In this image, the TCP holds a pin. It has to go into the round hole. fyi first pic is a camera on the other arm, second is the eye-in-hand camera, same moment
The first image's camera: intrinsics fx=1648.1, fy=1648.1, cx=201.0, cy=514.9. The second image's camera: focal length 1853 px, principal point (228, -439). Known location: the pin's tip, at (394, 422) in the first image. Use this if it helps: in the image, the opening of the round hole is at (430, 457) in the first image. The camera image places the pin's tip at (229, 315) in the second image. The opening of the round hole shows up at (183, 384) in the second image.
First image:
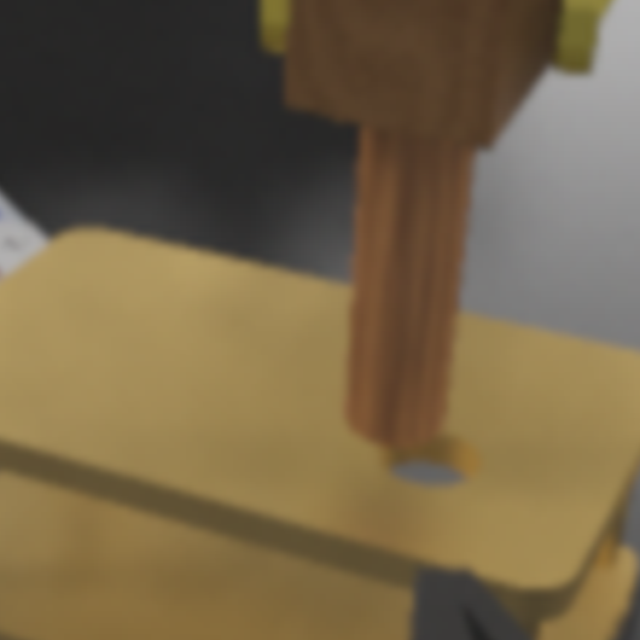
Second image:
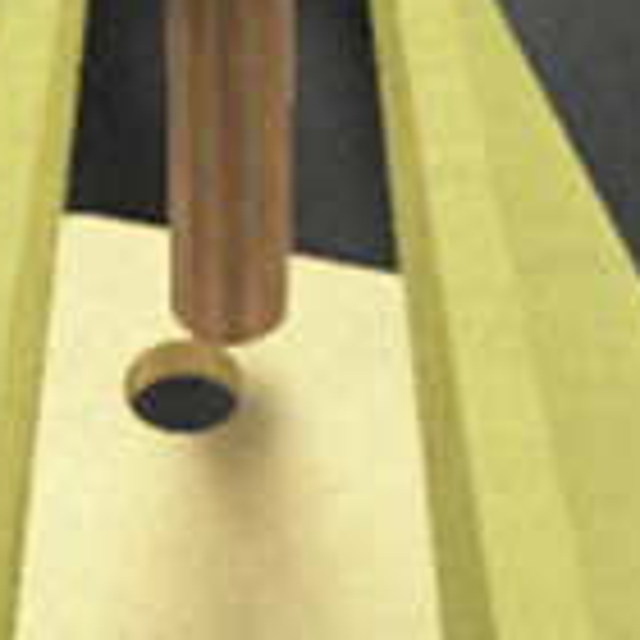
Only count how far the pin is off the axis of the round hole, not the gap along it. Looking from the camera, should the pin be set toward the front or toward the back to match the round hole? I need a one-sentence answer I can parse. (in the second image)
It should be set toward the front.

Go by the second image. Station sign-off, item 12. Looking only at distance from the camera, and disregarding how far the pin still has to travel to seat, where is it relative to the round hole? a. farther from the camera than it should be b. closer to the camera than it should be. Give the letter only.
a
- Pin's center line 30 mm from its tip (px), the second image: (229, 60)
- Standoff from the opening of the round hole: 6 mm
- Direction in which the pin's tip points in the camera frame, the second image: [0.00, 0.97, 0.26]

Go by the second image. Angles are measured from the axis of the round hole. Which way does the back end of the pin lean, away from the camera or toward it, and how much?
Away from the camera, 7 degrees.
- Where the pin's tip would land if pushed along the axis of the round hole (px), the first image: (390, 466)
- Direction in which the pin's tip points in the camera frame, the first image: [0.01, 0.75, 0.66]
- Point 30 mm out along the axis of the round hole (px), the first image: (454, 240)
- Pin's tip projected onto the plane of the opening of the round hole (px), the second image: (229, 361)
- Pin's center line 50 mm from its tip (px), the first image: (427, 43)
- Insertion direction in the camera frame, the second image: [0.00, 0.93, 0.37]

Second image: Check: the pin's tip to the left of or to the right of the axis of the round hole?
Right

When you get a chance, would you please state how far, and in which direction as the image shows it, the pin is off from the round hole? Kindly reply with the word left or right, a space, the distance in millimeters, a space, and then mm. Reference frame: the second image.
right 5 mm
